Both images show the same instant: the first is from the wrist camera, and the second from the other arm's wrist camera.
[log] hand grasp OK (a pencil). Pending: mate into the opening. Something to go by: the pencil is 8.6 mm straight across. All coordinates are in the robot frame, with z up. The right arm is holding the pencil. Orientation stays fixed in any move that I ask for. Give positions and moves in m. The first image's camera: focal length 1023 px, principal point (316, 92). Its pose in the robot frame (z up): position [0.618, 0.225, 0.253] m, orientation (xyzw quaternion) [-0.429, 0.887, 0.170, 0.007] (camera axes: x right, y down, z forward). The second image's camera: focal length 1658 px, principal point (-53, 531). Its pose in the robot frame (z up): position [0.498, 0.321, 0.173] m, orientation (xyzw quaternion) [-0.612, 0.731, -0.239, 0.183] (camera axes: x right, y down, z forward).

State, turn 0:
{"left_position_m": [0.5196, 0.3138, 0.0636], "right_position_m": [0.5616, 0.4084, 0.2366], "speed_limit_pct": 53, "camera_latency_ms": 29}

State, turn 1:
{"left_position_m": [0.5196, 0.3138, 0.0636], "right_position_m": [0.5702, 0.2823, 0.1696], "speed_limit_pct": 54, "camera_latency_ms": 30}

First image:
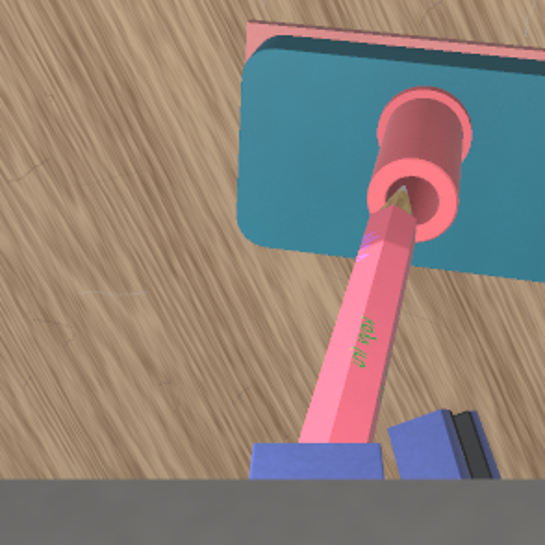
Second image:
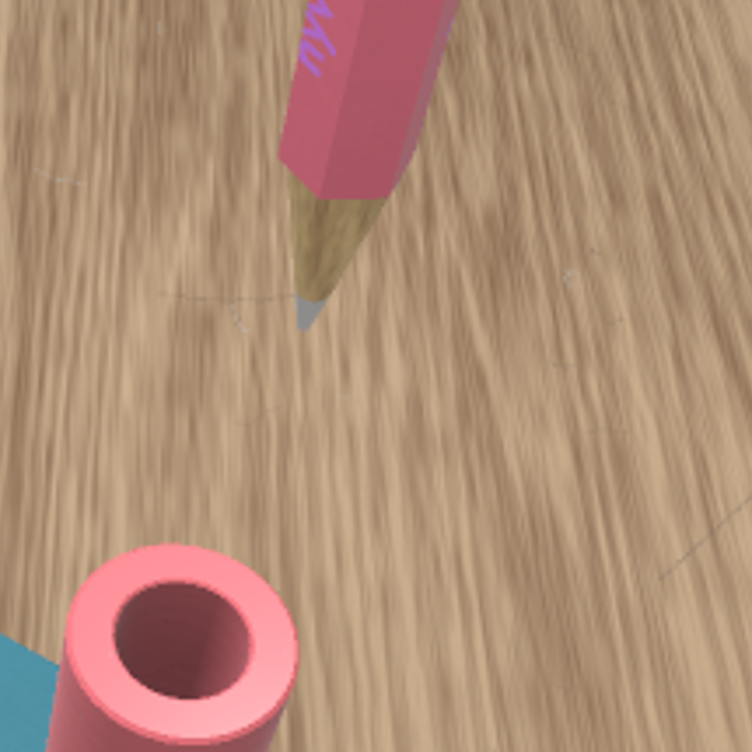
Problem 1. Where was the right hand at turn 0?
[0.5616, 0.4084, 0.2366]
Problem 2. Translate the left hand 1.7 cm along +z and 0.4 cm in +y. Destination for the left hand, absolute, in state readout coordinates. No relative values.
[0.5196, 0.3178, 0.0806]
